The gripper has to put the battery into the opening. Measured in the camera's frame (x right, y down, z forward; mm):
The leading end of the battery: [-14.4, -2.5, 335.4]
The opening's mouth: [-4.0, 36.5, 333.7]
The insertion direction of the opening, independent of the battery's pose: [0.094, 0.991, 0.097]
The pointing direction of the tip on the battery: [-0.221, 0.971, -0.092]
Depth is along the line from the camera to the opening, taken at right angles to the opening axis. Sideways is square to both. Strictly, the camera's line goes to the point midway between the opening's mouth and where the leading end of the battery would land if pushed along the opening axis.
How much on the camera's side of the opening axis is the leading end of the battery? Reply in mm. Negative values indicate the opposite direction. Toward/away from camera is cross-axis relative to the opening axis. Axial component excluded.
-6
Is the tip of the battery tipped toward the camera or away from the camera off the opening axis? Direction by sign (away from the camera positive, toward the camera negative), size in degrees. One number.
-10
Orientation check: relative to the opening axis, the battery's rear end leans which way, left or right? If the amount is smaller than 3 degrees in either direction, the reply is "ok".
right
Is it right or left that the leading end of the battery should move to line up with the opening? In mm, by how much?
right, 7 mm
